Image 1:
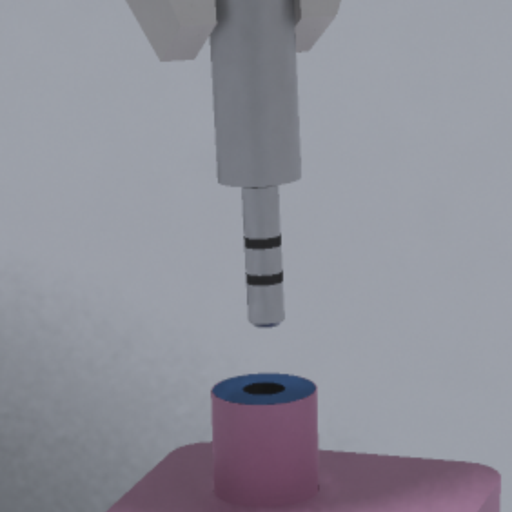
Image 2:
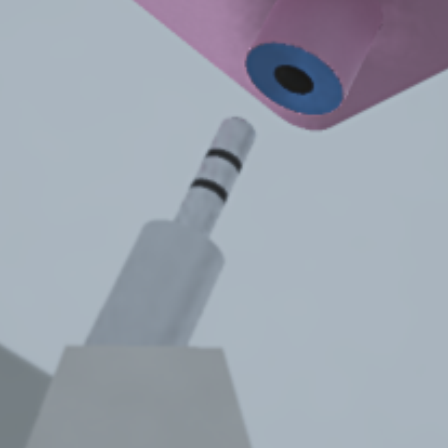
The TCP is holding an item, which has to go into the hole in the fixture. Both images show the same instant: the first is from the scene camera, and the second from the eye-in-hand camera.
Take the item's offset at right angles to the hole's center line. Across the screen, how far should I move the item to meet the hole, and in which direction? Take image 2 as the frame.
2.4 mm to the right
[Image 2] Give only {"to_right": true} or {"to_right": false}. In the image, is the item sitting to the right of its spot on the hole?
{"to_right": false}
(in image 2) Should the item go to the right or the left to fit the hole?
It should go to the right.
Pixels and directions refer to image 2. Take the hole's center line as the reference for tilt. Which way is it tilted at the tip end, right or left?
left
